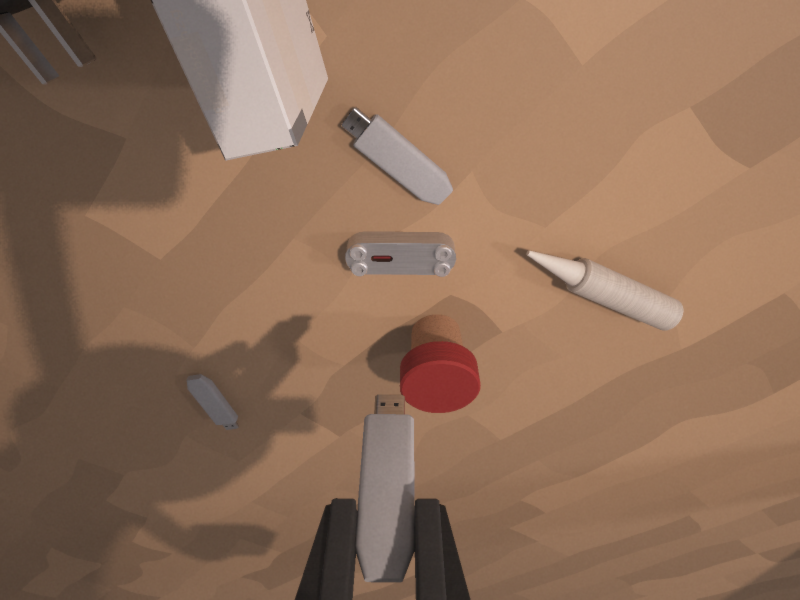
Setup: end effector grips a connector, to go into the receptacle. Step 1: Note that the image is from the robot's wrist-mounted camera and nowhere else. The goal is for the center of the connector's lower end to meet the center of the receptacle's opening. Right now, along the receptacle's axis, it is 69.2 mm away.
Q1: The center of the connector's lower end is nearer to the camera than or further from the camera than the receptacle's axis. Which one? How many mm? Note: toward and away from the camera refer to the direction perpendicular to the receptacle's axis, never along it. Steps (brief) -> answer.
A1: Tip at (389, 396), receptacle at (381, 258)
Gap along the axis ≈ 69.2 mm
Pushed straight in, it lands at (394, 255)
Its miss has a component of 4.3 px nearer to the camera
Scale that way ≈ 2.1 px/mm
Offset = 4.3 / 2.1 = 2.0 mm
Answer: 2.0 mm nearer
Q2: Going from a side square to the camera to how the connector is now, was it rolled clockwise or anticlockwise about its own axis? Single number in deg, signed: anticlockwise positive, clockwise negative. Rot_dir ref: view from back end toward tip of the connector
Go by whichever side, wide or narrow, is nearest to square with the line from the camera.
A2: 2
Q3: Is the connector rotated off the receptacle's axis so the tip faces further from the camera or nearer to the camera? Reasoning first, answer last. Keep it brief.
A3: If it were straight, the connector would be seen about 52° from end-on
It's seen about 57° from end-on
Its back end leans 57 - 52 = 5° further from the camera, so its tip points nearer to the camera
Answer: Nearer
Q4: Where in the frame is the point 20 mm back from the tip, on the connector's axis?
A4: (387, 465)
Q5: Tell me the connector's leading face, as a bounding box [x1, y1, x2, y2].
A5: [375, 393, 404, 399]
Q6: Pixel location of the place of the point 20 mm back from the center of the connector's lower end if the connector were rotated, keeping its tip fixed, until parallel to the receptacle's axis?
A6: (388, 462)
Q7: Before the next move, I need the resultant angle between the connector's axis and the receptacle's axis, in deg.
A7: 6
